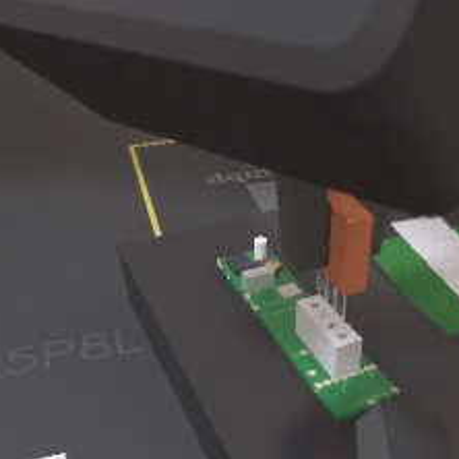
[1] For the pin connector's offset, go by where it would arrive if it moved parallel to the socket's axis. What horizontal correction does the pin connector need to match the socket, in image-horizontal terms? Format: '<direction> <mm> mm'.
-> left 1.0 mm
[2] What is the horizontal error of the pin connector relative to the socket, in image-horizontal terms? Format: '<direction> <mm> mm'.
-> right 1.0 mm
